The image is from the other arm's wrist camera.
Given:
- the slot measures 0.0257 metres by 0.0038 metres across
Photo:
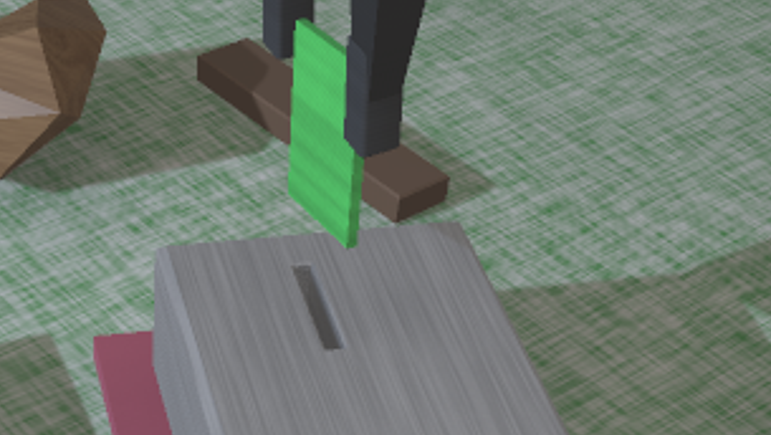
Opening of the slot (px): (318, 304)
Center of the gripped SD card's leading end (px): (321, 220)
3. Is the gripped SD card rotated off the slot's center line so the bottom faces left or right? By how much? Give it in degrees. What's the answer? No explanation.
3 degrees right
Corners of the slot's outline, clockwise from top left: (292, 264), (311, 262), (345, 346), (325, 348)
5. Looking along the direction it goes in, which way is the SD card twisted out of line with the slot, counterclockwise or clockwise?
It's twisted 12° counterclockwise out of line.
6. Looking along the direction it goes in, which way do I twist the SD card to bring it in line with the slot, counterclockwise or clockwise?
Twist it 12° clockwise.
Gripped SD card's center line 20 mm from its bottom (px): (327, 112)
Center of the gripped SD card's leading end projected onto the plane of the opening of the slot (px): (312, 291)
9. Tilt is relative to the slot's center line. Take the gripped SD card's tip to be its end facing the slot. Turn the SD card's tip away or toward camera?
away
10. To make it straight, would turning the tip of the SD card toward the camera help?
No
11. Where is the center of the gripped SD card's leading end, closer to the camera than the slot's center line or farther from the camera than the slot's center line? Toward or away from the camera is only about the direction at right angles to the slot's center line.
Farther
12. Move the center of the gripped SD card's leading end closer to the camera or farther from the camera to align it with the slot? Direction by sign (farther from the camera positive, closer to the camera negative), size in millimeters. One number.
-4
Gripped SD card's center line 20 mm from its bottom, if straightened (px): (333, 120)
